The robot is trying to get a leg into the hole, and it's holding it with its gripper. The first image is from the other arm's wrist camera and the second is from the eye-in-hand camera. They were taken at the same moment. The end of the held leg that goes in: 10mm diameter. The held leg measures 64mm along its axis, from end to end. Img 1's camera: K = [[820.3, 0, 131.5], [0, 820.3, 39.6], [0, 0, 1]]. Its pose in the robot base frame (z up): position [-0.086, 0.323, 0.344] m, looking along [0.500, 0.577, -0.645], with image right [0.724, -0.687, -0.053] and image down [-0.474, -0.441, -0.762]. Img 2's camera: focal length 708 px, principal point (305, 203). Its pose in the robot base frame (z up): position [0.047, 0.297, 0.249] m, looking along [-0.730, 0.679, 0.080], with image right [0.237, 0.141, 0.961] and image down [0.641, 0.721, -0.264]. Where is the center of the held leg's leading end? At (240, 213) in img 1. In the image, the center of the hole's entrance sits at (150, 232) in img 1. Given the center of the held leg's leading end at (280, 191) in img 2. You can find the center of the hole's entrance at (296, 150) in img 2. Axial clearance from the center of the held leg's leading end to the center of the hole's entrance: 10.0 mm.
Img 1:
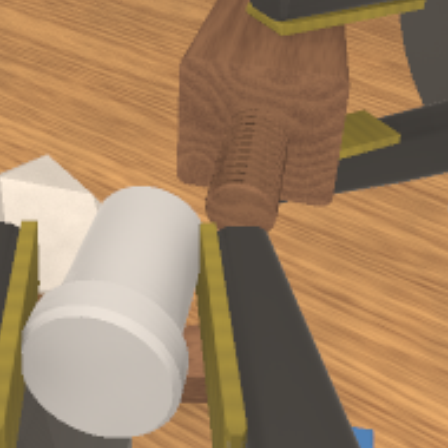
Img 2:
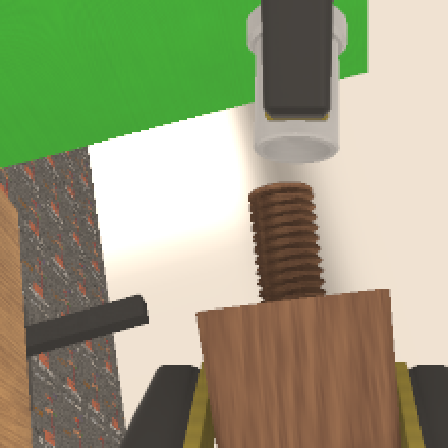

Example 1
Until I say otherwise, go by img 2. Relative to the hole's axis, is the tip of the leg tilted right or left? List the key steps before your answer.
Tip at (280, 191)
30 mm back along its center line: (304, 400)
If it were straight, that would be at (277, 402)
The difference has a component of 26.8 px right
At about 7.33 px/mm, that's 26.8 / 7.33 = 3.7 mm
Its rear end leans asin(3.7 / 30) = 7° that way, so its tip points left
Answer: Left
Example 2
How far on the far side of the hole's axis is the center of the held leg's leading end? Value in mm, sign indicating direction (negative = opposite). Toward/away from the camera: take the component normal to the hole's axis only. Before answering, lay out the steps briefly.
Img 2: tip at (280, 191), hole at (296, 150)
Img 1: tip at (240, 213), hole at (150, 232)
Let g be the gap along the axis, d the offset away from img 2's camera, and s the offset to the right in img 2
s ≈ -2.5 mm
In img 2 it looks 6.1 mm out along the axis: 0.94 g + 0.34 d = 6.1
In img 1 it looks 10.3 mm across the axis (right is positive): -0.96 d - 0.28 s = 10.3
Solving: g = 10.1 mm, d = -10.0 mm
Answer: -10.0
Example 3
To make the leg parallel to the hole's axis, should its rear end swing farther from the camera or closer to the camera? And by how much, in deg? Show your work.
If it were straight, the leg would be seen about 74° from end-on
It's seen about 73° from end-on
Its rear end leans 74 - 73 = 1° closer to the camera, so its tip points farther from the camera
Answer: Farther, 1°
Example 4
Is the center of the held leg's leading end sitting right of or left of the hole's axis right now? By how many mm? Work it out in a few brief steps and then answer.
Tip at (280, 191), hole at (296, 150)
Gap along the axis ≈ 10.0 mm
Pushed straight in, it lands at (281, 128)
Its miss has a component of 15.6 px left
Scale that way ≈ 6.31 px/mm
Offset = 15.6 / 6.31 = 2.5 mm
Answer: Left, 2.5 mm
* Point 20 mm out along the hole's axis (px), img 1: (181, 149)
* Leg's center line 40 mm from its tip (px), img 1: (274, 57)
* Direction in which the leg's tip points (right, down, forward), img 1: [-0.26, 0.51, -0.82]
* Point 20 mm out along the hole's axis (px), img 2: (295, 270)
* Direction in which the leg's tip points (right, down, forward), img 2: [-0.12, -0.96, 0.27]
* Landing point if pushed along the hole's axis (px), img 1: (229, 261)
